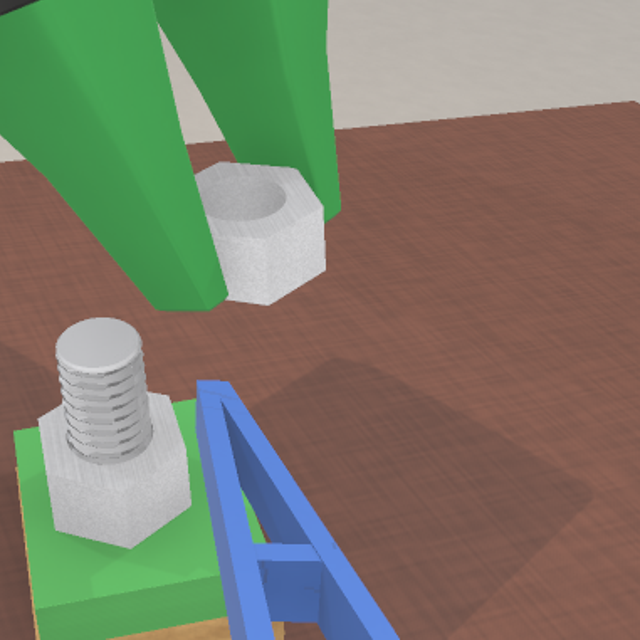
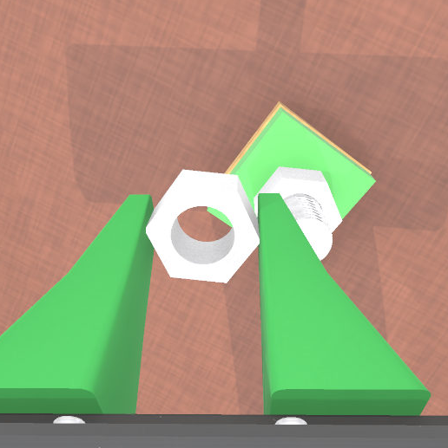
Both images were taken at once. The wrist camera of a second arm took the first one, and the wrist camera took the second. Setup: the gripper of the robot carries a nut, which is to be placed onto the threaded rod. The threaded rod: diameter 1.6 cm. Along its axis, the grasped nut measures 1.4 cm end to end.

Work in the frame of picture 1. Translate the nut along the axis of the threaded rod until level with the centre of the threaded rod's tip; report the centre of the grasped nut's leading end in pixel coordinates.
x=247, y=287
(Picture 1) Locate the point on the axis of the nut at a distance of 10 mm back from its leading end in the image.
x=242, y=215
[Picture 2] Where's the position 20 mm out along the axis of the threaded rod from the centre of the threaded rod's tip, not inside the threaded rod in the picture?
x=316, y=275
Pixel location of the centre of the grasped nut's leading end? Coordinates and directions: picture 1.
x=245, y=261
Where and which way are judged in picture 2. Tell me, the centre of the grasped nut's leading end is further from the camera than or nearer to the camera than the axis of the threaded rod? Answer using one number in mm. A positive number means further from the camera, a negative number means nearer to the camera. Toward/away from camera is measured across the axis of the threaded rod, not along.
-13.7
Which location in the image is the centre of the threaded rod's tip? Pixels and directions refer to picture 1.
x=97, y=341
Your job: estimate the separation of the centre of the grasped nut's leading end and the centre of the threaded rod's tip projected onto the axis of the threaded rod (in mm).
5.7 mm
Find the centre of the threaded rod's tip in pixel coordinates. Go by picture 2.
x=306, y=242
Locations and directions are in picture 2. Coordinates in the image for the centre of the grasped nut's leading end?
x=206, y=215
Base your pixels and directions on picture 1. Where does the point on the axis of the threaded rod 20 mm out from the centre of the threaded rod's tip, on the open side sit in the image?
x=85, y=246
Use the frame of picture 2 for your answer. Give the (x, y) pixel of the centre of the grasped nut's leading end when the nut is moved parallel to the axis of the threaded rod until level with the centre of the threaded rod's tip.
x=207, y=208
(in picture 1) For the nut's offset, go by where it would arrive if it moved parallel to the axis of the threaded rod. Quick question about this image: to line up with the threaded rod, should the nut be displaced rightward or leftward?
It should be displaced leftward.
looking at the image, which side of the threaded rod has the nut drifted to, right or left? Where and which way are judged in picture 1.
right
